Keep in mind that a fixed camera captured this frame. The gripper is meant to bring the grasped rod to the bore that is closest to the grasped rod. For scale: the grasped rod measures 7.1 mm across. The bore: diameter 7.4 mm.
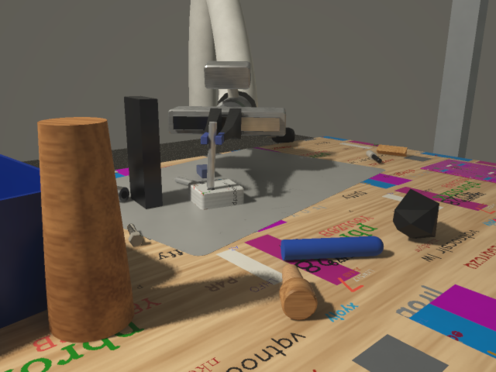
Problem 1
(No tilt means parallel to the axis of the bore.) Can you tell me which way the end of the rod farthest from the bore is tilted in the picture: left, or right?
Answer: Right
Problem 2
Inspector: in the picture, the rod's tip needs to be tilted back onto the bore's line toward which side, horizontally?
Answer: Right
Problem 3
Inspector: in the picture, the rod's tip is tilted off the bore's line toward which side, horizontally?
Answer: Left
